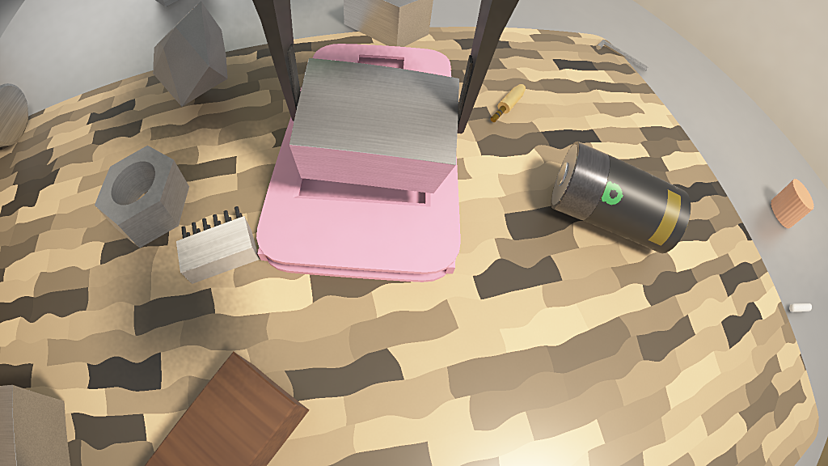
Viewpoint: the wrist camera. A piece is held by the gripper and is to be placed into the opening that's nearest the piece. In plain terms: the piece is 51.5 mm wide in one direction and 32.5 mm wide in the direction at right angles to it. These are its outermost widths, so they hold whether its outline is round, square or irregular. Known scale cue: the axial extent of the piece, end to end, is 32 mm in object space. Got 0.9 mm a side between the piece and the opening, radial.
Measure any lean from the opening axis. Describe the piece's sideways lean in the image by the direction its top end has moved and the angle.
Right, 3°

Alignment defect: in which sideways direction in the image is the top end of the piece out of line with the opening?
Right

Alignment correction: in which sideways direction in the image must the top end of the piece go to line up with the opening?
Left

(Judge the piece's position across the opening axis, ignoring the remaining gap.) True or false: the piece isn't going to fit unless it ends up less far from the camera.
False

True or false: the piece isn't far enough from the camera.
True

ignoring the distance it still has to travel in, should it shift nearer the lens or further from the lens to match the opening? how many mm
further from the lens, 4.4 mm

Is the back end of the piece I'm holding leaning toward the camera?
Yes.

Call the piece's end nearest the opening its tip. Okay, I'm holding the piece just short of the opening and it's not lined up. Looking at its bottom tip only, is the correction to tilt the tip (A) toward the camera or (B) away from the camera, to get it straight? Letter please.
A

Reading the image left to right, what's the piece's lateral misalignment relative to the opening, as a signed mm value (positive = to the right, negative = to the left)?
+3.0 mm

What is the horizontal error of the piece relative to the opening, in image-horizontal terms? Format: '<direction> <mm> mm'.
right 3.0 mm

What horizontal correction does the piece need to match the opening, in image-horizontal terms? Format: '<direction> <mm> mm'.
left 3.0 mm
